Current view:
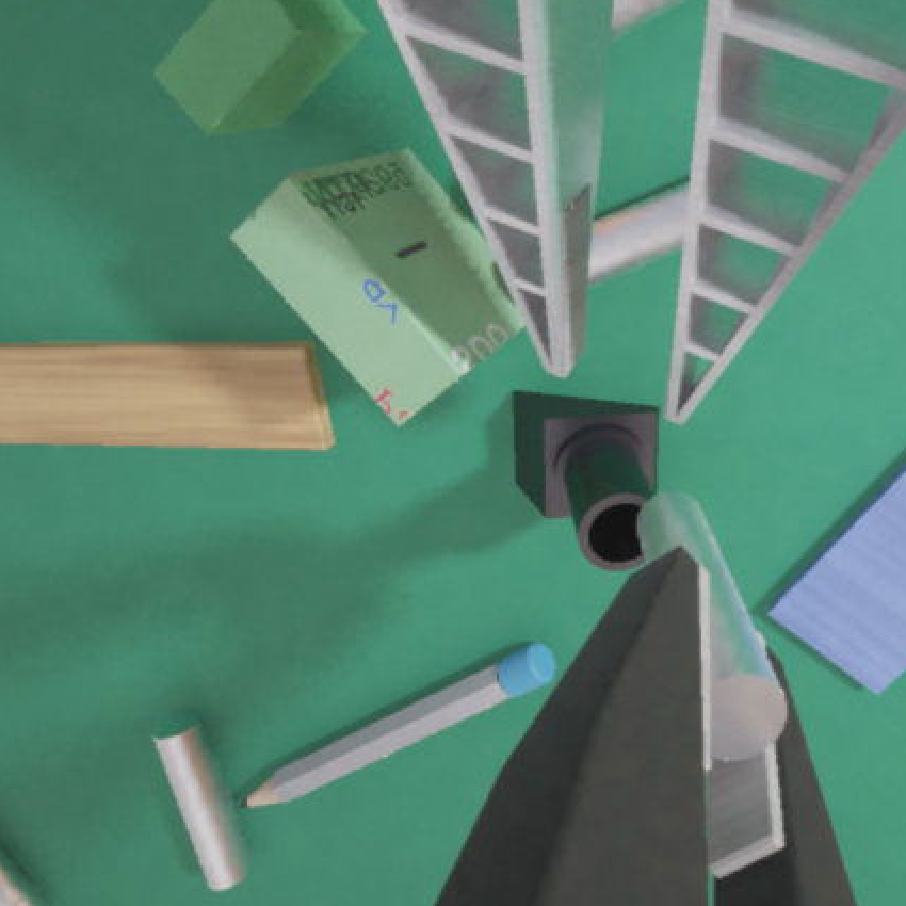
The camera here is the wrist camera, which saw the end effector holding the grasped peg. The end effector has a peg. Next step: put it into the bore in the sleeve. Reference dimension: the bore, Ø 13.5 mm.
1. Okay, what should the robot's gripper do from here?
Swing the peg's tail end 6.0° further from the camera, pivoting on its leading end. Shift the peg 9 mm to the left and 4 mm further from the camera. Then push it straight in.
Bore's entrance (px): (622, 533)
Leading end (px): (670, 522)
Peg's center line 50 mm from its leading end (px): (728, 687)
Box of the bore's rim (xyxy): [588, 502, 655, 562]
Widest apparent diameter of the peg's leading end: 68 px
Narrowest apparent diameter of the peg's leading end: 60 px
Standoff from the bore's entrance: 9 mm
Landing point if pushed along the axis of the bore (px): (660, 498)
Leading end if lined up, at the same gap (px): (630, 558)
